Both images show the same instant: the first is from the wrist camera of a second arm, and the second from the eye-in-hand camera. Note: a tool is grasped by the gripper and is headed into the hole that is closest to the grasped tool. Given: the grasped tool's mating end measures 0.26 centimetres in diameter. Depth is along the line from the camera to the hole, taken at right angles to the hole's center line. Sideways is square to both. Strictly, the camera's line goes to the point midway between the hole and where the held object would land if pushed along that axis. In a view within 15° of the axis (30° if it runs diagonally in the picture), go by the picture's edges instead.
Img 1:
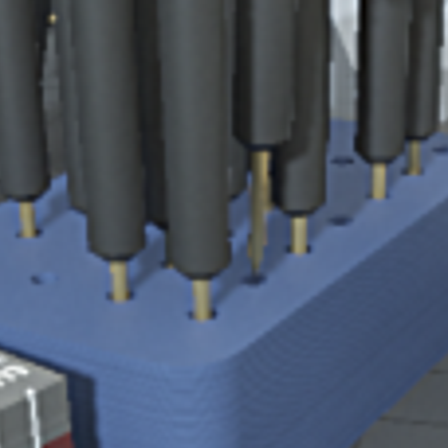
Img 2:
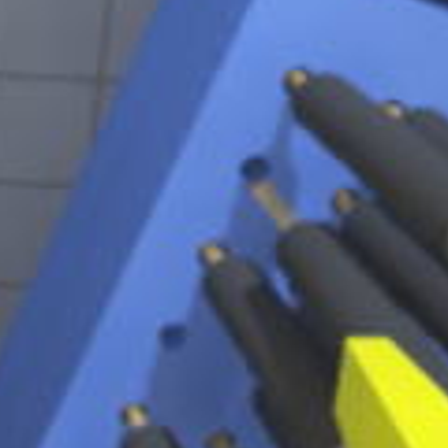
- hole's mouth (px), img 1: x=253, y=280
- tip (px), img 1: x=254, y=275
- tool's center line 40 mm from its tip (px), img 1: x=265, y=29
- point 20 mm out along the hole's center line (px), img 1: x=251, y=161
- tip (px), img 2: x=254, y=179
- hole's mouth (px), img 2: x=254, y=169
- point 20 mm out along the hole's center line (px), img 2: x=308, y=230
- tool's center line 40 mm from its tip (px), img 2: x=356, y=312
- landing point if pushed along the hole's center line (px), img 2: x=254, y=178
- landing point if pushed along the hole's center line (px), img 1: x=254, y=276
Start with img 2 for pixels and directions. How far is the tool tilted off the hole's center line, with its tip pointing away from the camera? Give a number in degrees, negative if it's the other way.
3.1
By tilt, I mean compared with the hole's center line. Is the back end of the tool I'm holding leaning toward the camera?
Yes.
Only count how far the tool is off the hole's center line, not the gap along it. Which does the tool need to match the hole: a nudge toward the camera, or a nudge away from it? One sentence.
It needs a nudge toward the camera.
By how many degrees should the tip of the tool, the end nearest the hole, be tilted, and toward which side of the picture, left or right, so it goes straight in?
1.8° to the left
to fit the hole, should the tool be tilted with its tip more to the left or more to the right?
left
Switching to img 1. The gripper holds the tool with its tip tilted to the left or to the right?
The tip is tilted to the left.
